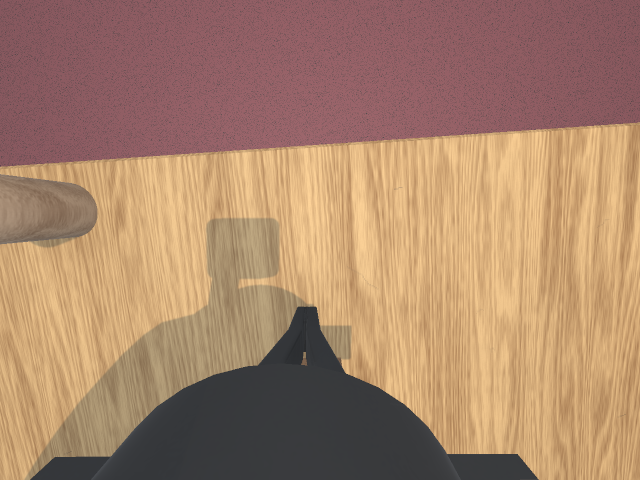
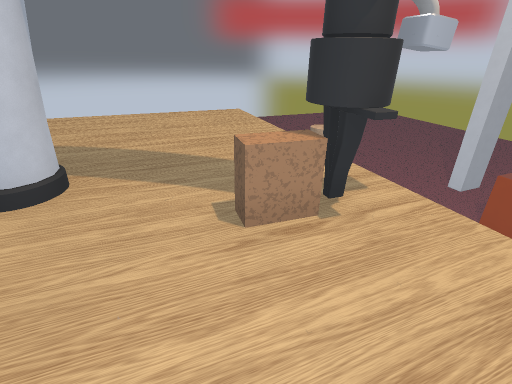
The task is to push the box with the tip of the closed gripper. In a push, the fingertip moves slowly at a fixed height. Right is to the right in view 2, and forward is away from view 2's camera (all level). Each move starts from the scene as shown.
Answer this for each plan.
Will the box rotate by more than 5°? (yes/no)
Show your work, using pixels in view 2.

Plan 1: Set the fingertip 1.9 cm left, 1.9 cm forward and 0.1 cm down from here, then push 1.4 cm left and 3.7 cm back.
Center of mass: (277, 176)
Path: (311, 187) to (303, 203)
Looking along the push, its line passes 2.2 cm left of the center of mass.
Pushing on the left turns it clockwise.
Answer: yes

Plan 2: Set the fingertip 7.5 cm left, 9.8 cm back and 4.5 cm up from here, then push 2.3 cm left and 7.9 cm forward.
Center of mass: (277, 176)
Path: (262, 197) to (235, 157)
Looking along the push, its line passes 3.5 cm left of the center of mass.
Pushing on the left turns it clockwise.
Answer: yes
